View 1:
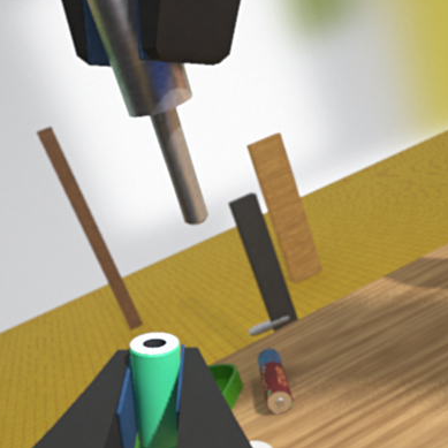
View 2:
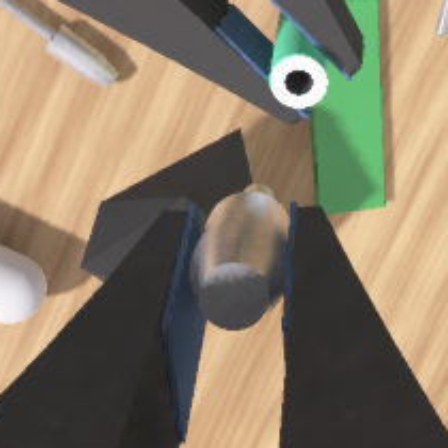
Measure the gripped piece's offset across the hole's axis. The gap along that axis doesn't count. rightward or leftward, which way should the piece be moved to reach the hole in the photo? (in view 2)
rightward
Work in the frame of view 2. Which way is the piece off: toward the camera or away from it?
Away from the camera, 7 mm.
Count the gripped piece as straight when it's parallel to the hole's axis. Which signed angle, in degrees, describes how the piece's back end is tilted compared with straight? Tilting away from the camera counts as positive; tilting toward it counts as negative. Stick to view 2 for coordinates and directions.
-19.5°
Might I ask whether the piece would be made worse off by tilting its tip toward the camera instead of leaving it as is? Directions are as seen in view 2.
No
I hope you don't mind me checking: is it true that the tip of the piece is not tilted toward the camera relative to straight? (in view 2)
Yes
